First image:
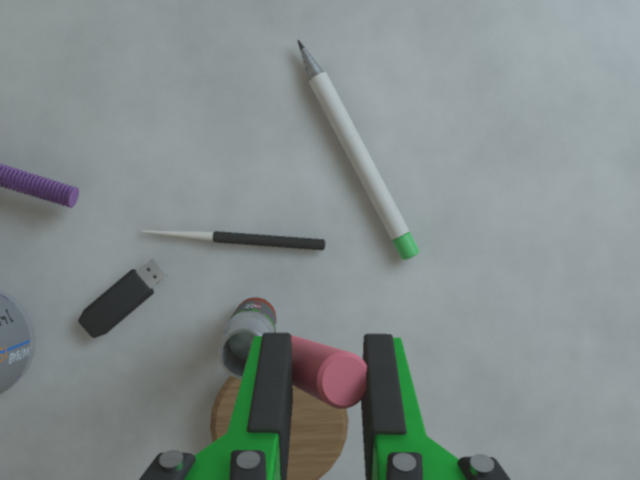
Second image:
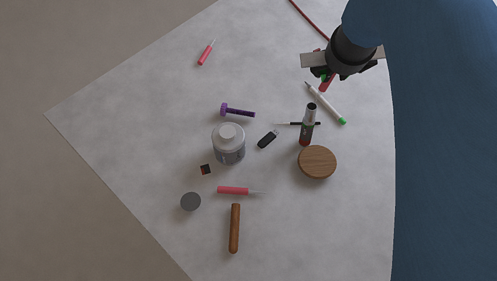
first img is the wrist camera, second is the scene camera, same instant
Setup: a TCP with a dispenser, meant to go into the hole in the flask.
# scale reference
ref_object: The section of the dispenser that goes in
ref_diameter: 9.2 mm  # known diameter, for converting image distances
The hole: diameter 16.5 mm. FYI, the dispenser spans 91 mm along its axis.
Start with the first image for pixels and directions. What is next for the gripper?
Tilt the dispenser's rear end 16° left and 3° toward the bottom of the picture, pivoting on its leading end. Shift the dispenser 3.6 mm left and 4.6 mm toward the bottom of the picture. Then slide it straight in.
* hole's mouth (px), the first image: [243, 354]
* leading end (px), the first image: [253, 342]
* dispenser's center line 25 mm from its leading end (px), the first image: [271, 349]
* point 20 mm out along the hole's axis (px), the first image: [240, 364]
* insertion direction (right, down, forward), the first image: [-0.07, 0.00, 1.00]
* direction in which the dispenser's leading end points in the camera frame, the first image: [-0.34, 0.05, 0.94]
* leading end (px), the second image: [313, 103]
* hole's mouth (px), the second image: [311, 106]
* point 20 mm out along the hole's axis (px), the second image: [313, 98]
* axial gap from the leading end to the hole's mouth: 2.1 mm
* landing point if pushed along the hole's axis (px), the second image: [313, 103]
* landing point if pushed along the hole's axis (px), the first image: [253, 341]
